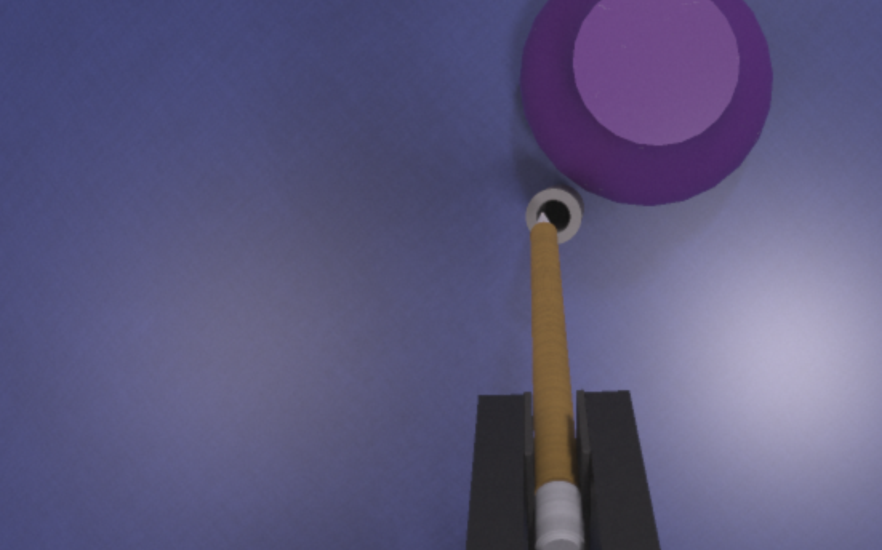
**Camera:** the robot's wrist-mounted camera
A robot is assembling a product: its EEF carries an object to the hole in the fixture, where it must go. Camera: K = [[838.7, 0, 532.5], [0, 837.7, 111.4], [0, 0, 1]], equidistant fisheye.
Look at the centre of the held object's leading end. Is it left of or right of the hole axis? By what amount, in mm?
2.4 mm left
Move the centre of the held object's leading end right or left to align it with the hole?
right
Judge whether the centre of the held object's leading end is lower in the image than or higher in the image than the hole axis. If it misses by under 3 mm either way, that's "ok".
ok
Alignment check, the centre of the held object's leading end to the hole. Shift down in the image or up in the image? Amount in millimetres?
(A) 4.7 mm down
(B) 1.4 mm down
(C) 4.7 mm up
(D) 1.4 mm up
B
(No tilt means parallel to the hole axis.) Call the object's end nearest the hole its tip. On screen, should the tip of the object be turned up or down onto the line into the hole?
down
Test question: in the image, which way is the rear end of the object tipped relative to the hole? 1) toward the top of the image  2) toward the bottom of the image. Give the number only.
2
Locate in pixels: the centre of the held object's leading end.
x=542, y=214
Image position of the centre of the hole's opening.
x=553, y=216
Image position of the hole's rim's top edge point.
x=553, y=199
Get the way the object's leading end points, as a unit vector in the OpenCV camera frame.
[-0.01, -0.26, 0.96]
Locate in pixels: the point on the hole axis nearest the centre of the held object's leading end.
x=551, y=219
